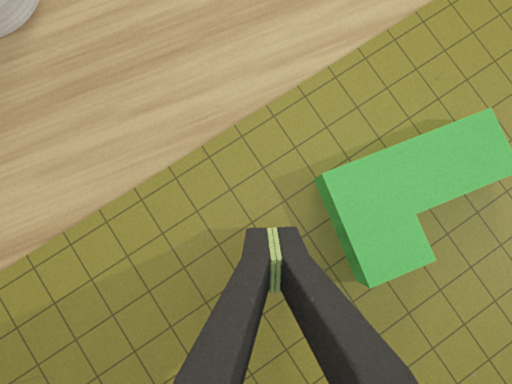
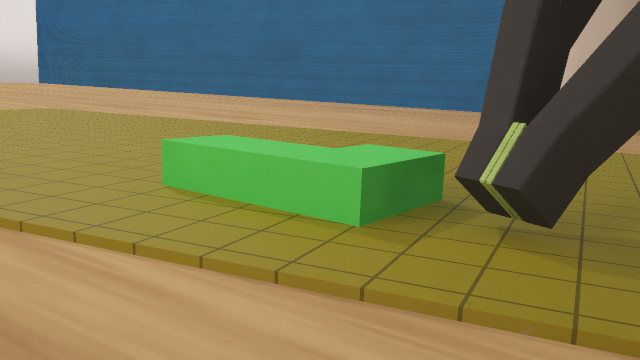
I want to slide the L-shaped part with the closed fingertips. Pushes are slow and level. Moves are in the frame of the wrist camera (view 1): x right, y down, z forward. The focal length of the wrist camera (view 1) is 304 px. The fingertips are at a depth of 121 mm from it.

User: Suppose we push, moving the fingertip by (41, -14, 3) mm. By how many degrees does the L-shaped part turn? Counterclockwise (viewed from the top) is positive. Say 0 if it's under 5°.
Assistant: 0

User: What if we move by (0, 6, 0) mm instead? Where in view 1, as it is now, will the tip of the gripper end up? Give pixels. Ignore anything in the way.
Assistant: (271, 260)
